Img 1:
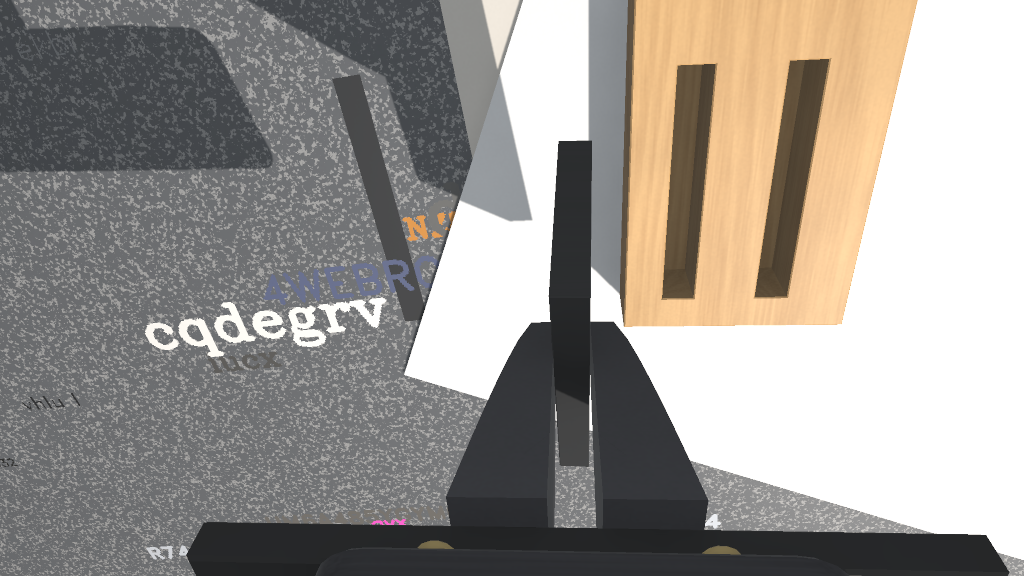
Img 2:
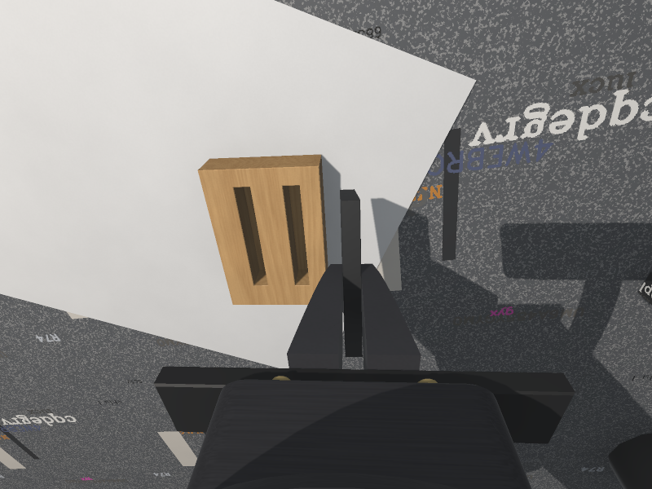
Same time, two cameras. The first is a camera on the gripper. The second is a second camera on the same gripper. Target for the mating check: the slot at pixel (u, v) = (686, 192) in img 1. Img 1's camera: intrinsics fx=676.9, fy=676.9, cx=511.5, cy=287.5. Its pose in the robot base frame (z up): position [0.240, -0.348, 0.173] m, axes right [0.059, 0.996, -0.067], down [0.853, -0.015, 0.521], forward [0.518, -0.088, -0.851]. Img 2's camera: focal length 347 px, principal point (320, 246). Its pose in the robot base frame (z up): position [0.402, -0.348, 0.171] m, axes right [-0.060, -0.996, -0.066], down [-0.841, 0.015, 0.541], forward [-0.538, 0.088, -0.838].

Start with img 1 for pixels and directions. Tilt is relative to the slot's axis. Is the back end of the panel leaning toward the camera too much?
No

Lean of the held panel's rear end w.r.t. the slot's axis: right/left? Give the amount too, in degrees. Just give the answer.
left, 6°

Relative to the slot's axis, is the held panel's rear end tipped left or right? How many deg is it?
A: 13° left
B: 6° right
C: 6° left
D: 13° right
C

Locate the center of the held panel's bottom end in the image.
(576, 246)

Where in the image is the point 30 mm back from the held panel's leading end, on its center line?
(573, 355)

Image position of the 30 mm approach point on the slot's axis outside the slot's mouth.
(708, 251)

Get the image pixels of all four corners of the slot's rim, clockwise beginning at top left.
(677, 65), (715, 64), (693, 298), (662, 298)

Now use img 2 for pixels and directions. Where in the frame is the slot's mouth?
(297, 240)

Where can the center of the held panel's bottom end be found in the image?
(348, 253)

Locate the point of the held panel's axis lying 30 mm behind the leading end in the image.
(351, 274)

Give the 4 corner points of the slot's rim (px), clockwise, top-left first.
(282, 186), (299, 185), (309, 285), (295, 285)

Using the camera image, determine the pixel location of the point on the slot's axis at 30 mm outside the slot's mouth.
(289, 275)

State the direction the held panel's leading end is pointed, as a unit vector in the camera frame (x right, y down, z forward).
[0.04, -0.25, 0.97]

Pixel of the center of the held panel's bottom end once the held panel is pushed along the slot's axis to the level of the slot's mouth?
(348, 232)

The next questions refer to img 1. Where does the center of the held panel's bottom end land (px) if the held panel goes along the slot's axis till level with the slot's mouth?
(575, 210)
